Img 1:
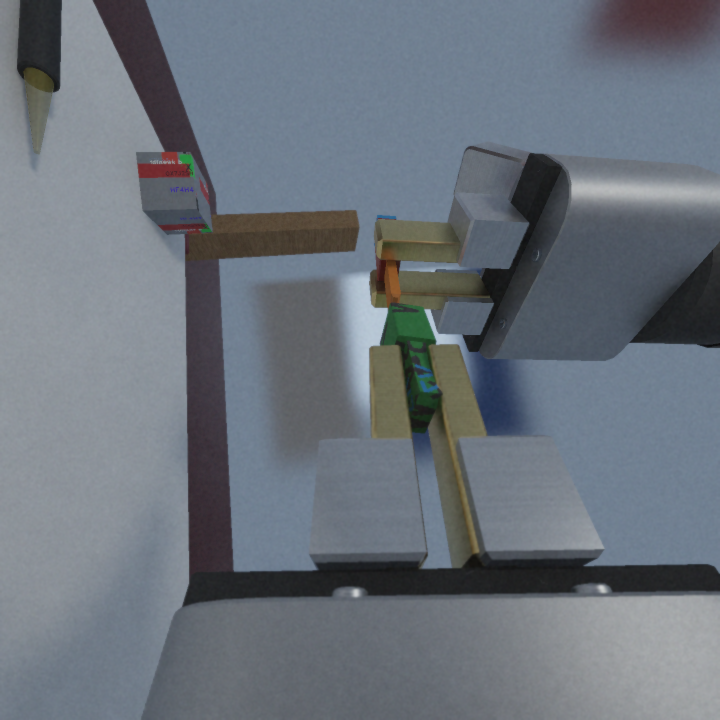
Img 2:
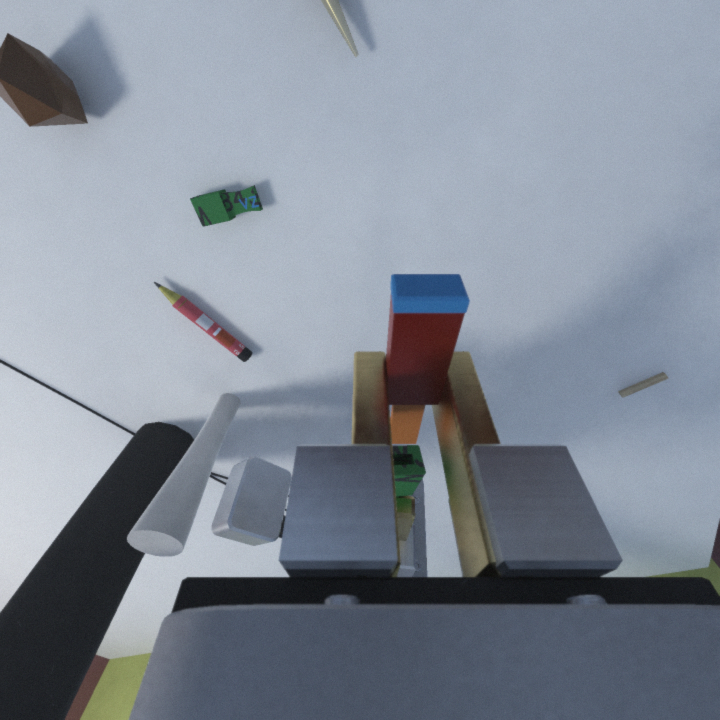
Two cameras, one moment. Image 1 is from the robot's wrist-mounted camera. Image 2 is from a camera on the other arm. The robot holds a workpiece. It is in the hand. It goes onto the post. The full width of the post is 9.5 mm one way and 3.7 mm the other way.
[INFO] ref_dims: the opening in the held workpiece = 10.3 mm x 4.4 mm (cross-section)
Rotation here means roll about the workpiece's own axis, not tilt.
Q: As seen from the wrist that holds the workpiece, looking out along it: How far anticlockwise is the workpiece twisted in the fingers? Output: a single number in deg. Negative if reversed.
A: -11.4
